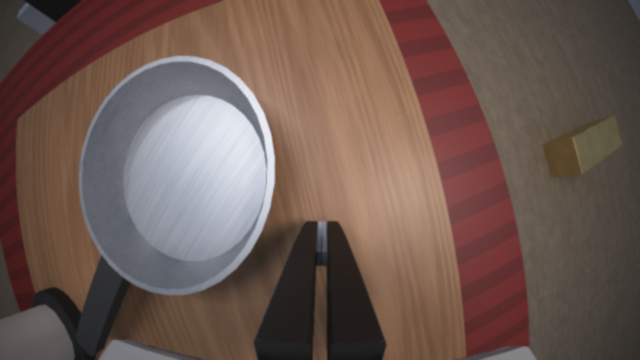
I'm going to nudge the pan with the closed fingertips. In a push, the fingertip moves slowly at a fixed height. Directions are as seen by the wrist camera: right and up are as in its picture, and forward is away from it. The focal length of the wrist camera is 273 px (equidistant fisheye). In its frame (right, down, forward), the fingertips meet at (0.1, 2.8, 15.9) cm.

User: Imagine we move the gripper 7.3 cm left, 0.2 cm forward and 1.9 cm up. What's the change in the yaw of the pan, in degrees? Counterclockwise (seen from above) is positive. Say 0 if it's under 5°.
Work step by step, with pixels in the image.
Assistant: The push goes from (322, 228) to (205, 194).
In the image, it goes mostly left.
The center of mass is at (171, 185). Projected to the push's height, it's at (176, 185).
The push's line passes through the center of mass.
Pushing left, through the center of mass, slides it with almost no turn.
Answer: 0
